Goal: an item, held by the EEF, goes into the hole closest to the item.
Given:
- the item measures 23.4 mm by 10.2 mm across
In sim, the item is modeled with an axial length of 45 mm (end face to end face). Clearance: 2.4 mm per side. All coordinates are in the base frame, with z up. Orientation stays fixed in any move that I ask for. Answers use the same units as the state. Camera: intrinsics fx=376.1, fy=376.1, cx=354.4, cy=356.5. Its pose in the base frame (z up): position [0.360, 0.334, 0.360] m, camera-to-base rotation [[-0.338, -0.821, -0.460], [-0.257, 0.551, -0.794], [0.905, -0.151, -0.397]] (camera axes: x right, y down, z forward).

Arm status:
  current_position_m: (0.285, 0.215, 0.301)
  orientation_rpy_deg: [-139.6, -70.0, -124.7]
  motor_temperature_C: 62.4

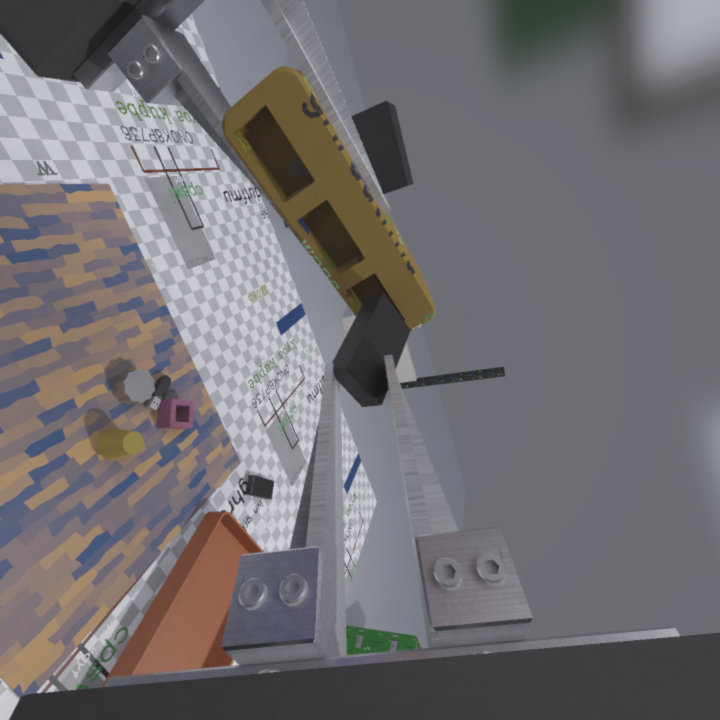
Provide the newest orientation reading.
[-139.6, -70.0, -124.7]
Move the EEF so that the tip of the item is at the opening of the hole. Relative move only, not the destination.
(0.004, -0.001, -0.005)
